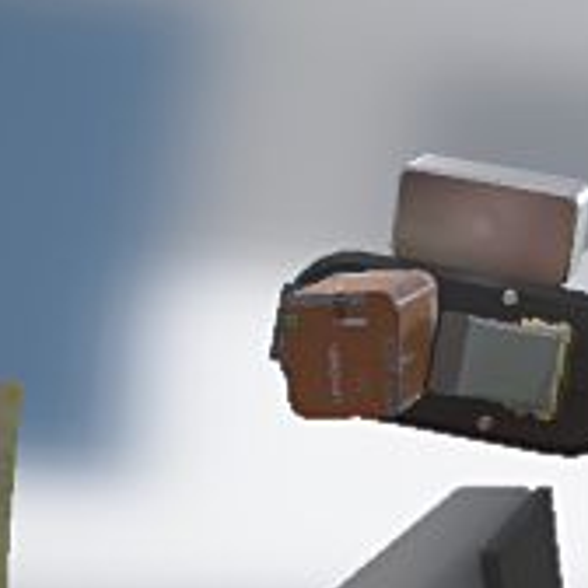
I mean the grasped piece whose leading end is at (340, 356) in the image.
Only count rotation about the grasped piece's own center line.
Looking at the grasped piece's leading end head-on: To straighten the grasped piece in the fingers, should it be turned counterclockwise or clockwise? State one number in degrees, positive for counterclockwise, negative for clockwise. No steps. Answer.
-11

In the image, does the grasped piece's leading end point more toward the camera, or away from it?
Toward
